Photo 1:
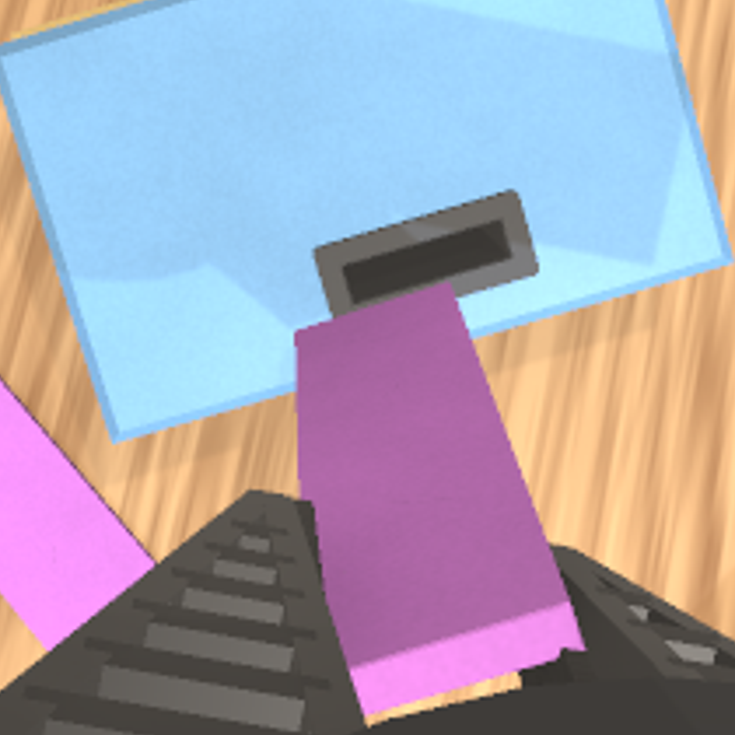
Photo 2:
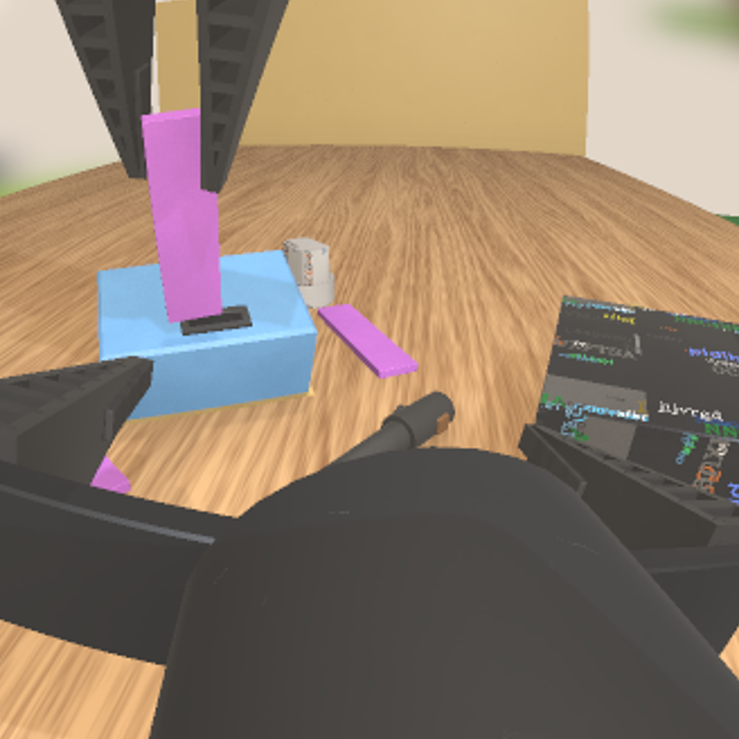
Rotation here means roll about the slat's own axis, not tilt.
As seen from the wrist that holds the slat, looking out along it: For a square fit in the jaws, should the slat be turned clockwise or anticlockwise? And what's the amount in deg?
29.9 deg clockwise
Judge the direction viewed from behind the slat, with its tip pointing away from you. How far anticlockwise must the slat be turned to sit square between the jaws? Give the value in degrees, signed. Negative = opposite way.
-29.9
